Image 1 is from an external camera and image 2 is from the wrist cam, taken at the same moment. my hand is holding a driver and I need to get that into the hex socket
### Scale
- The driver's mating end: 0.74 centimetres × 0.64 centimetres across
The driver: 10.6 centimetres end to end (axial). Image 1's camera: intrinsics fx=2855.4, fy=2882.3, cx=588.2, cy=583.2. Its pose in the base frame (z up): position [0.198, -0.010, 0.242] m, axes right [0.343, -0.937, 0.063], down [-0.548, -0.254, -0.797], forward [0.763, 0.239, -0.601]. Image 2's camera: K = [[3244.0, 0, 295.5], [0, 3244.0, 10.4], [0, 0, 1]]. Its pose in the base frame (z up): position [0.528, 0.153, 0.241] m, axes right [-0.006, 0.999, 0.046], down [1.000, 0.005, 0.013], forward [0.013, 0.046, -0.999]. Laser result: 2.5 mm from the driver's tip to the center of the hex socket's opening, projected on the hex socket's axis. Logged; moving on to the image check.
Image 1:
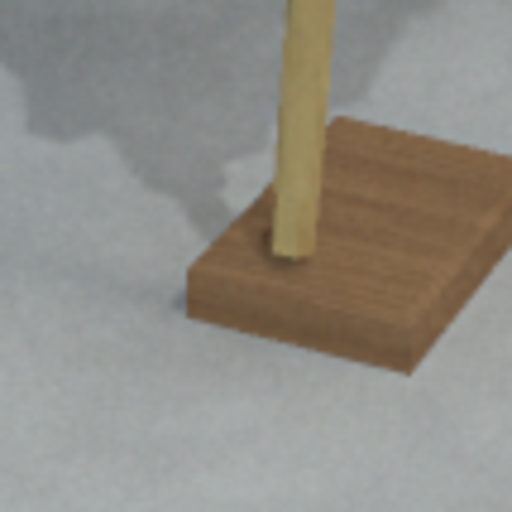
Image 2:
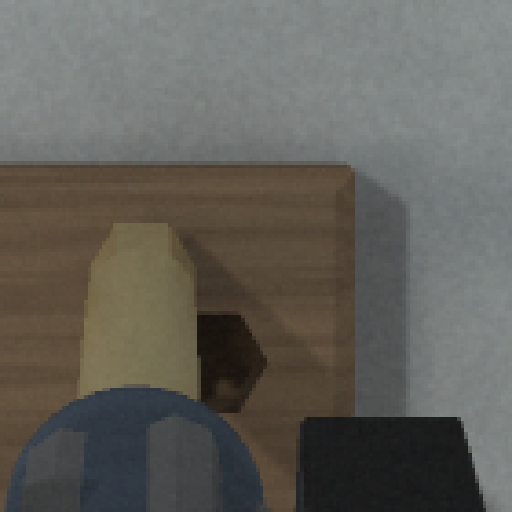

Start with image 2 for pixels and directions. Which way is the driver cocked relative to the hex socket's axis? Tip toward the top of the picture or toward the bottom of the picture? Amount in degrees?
up, 9 degrees
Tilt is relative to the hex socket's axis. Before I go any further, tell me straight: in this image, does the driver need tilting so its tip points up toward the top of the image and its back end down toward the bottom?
No
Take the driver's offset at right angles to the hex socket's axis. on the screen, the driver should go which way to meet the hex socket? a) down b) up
a
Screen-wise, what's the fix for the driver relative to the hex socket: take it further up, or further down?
Take it further down on the screen.
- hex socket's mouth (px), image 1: (283, 237)
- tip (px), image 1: (292, 250)
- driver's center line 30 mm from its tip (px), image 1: (306, 65)
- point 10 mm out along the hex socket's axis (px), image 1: (283, 181)
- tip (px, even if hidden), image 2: (142, 265)
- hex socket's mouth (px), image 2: (210, 362)
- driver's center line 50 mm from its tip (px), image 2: (136, 484)
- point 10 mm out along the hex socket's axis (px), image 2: (213, 380)
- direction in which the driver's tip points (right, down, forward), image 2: [-0.04, -0.16, 0.99]
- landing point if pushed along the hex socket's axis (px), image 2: (142, 262)
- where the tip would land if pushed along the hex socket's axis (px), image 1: (292, 265)
